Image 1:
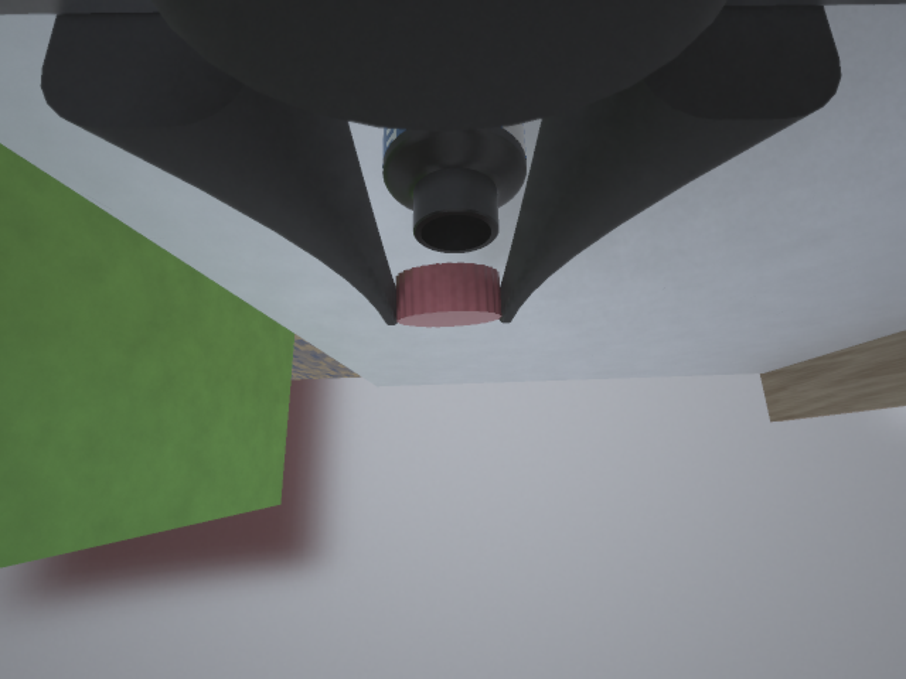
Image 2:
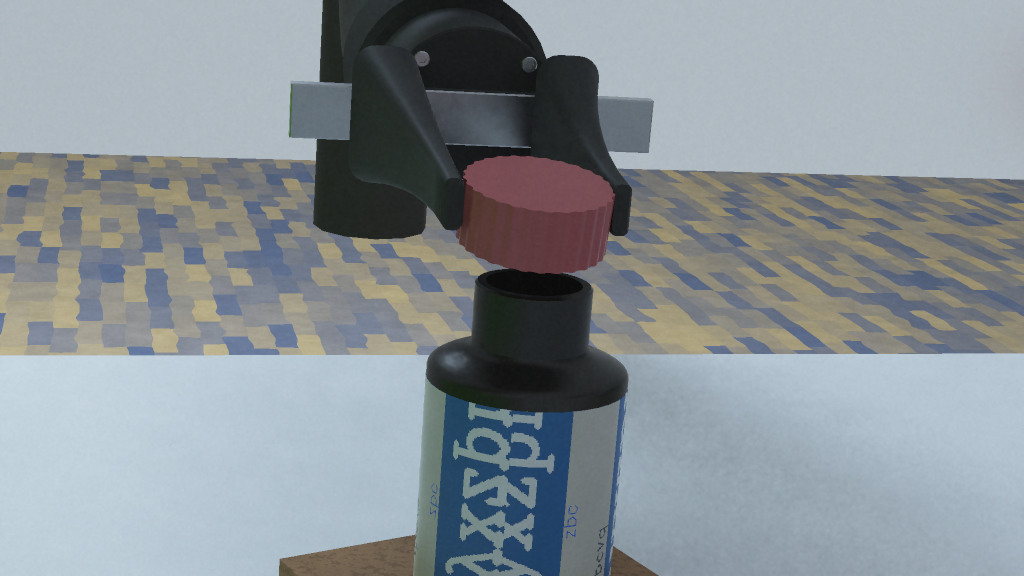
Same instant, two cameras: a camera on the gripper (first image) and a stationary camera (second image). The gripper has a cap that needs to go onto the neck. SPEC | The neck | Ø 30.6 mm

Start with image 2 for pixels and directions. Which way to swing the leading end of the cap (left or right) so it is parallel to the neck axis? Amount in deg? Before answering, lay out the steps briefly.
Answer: Leading end at (530, 242)
10 mm back along its center line: (536, 205)
If it were straight, that would be at (533, 203)
The difference has a component of 2.5 px right
At about 4.03 px/mm, that's 2.5 / 4.03 = 0.6 mm
Its rear end leans asin(0.6 / 10) = 3° that way, so its leading end points left
Answer: Right, 3 degrees

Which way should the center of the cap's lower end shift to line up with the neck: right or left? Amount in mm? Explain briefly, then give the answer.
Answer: Leading end at (530, 242), neck at (534, 282)
Gap along the axis ≈ 12.7 mm
Pushed straight on, it lands at (526, 291)
Its miss has a component of 7.0 px left
Scale that way ≈ 3.93 px/mm
Offset = 7.0 / 3.93 = 1.8 mm
Answer: Right, 1.8 mm

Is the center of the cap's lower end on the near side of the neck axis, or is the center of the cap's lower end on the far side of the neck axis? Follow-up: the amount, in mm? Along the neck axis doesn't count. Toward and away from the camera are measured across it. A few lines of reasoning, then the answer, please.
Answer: Image 2: leading end at (530, 242), neck at (534, 282)
Image 1: leading end at (447, 277), neck at (456, 234)
Let g be the gap along the axis, d the offset away from image 2's camera, and s the offset to the right in image 2
s ≈ -1.8 mm
In image 2 it looks 10.1 mm out along the axis: 0.97 g + 0.25 d = 10.1
In image 1 it looks 15.1 mm out along the axis: 0.87 g - 0.48 d + 0.1 s = 15.1
Solving: g = 12.7 mm, d = -8.8 mm
Answer: Near side, 8.8 mm

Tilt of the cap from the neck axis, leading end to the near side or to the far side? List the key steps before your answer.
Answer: If it were straight, the cap would be seen about 77° from end-on
It's seen about 68° from end-on
Its rear end leans 77 - 68 = 9° to the near side, so its leading end points to the far side
Answer: Far side
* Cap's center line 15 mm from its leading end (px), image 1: (449, 317)
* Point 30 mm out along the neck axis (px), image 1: (458, 314)
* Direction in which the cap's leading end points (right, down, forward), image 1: [-0.05, -0.99, 0.10]
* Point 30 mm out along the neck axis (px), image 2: (543, 168)
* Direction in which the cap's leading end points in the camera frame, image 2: [-0.13, 0.90, 0.41]
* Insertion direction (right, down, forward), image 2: [-0.07, 0.96, 0.25]
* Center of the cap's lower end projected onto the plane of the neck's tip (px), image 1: (446, 245)

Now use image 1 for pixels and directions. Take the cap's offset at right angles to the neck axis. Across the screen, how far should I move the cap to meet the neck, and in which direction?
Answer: 3.5 mm to the right

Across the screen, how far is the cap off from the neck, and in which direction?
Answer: 3.5 mm to the left
